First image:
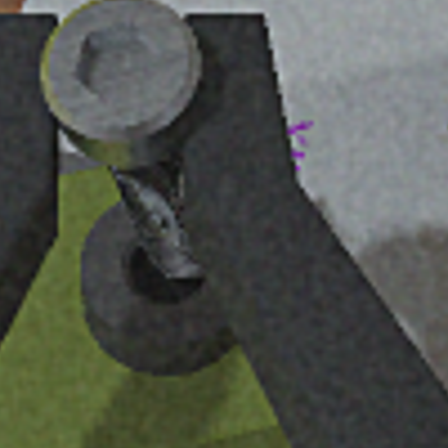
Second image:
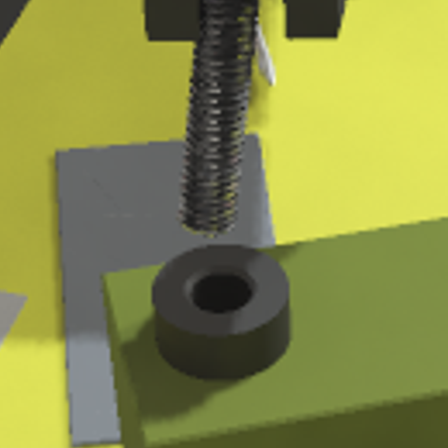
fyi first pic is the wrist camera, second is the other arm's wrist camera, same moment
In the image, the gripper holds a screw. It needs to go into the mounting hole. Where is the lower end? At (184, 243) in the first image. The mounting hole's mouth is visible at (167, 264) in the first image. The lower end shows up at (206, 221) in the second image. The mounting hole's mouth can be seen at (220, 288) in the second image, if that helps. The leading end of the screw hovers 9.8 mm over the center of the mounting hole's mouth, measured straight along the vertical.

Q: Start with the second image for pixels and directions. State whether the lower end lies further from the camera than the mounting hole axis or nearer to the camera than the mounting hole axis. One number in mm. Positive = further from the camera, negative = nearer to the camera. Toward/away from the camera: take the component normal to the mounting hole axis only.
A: 2.5
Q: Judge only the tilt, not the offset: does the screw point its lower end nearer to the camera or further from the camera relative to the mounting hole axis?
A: Nearer
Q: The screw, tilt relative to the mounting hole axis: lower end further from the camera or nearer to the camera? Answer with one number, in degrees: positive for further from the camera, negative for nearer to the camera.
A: -9
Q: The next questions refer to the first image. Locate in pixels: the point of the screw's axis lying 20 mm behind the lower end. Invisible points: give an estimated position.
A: (160, 177)
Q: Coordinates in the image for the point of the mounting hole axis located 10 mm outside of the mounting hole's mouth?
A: (168, 221)
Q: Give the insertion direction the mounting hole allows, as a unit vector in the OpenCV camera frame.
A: [0.00, 0.51, 0.86]
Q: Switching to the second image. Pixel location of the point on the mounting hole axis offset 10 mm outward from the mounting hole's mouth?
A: (216, 231)
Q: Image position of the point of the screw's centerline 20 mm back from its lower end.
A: (220, 85)
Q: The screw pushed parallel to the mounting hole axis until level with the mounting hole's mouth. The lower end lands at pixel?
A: (210, 277)
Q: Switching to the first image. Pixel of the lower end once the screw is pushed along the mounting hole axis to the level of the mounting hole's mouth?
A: (181, 284)
